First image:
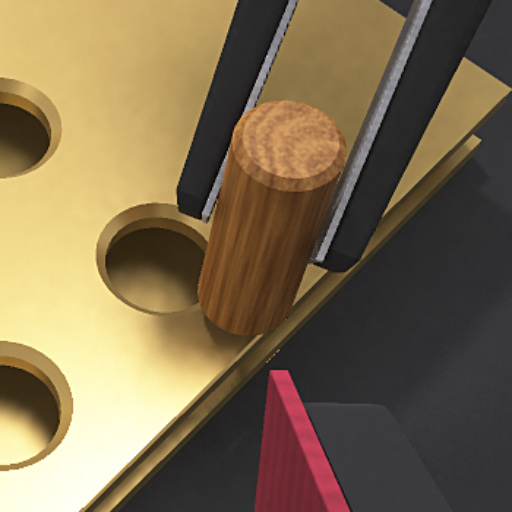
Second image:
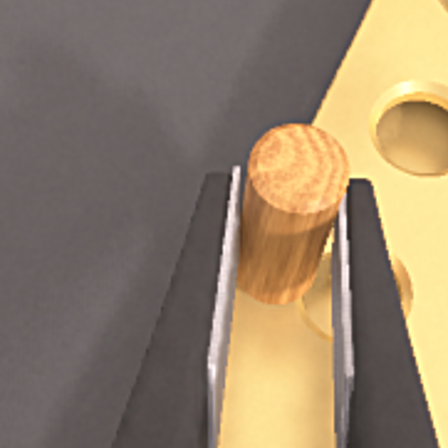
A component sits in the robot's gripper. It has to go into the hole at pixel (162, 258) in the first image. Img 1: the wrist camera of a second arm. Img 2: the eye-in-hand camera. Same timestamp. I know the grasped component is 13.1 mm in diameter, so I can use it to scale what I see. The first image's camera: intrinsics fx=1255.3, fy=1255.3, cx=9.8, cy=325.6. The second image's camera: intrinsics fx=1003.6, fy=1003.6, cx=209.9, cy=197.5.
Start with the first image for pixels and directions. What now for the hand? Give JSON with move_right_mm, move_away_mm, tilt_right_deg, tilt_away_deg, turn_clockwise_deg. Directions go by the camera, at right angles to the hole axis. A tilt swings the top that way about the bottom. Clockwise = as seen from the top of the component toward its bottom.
{"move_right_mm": -12.6, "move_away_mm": 3.2, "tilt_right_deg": 3, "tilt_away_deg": 1, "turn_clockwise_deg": 0}
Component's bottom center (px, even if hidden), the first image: (243, 298)
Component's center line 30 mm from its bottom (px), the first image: (281, 169)
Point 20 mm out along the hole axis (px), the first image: (184, 174)
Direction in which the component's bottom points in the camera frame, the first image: [0.01, 0.49, 0.87]
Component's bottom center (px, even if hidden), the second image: (274, 268)
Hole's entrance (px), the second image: (352, 290)
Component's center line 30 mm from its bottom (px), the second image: (295, 184)
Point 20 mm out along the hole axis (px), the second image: (369, 242)
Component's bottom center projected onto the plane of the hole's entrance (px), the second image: (273, 271)
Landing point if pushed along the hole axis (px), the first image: (242, 303)
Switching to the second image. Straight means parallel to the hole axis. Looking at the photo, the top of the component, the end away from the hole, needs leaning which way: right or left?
left
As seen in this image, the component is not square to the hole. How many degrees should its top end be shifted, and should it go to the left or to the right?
2 degrees, to the left
